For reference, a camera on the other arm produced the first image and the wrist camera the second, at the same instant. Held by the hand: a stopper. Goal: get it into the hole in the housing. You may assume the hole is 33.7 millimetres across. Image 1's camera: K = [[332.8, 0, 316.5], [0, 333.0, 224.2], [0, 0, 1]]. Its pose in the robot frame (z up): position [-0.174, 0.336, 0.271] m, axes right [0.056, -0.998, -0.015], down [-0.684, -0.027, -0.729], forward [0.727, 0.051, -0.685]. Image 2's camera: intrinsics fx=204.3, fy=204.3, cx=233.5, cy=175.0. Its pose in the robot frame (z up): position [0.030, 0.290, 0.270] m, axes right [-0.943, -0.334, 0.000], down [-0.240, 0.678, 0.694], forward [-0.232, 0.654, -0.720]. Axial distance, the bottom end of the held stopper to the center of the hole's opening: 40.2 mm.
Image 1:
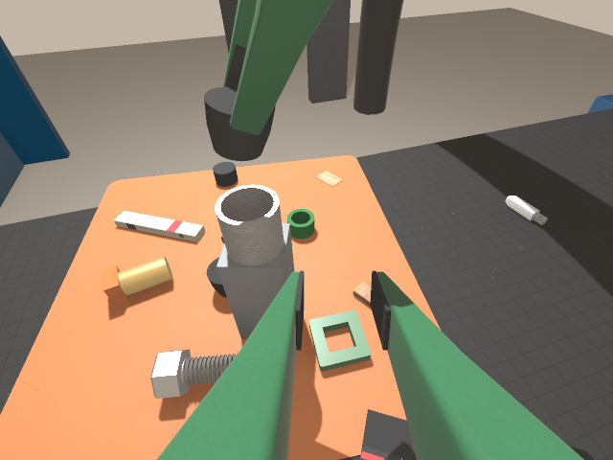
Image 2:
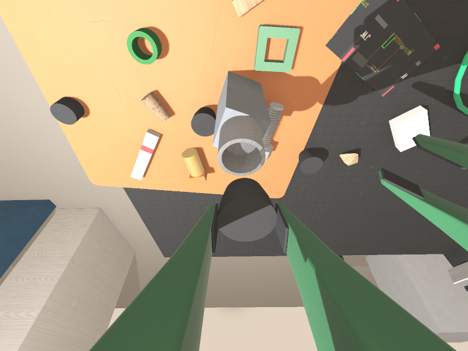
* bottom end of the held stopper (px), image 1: (238, 147)
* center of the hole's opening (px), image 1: (247, 203)
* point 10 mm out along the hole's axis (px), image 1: (244, 191)
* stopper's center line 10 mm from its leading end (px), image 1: (239, 131)
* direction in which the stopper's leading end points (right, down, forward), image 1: [-0.20, 0.73, 0.65]
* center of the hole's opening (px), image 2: (241, 158)
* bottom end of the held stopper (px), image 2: (243, 193)
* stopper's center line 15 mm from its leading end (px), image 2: (245, 208)
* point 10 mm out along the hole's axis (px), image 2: (241, 166)
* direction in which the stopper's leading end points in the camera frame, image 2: [-0.04, -0.52, 0.85]
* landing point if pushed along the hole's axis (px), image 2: (242, 157)
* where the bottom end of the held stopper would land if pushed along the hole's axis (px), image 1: (249, 203)

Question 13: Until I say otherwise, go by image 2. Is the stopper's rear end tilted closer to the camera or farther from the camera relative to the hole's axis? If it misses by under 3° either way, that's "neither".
closer

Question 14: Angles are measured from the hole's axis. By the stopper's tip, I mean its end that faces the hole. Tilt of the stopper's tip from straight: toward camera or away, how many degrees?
Away, 12°

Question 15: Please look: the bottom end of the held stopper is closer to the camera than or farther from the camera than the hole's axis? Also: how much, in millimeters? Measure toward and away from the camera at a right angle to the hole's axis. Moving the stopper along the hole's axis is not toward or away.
1.2 mm closer

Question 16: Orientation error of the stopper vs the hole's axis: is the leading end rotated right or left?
left

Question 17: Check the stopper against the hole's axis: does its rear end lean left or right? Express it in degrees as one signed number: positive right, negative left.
3
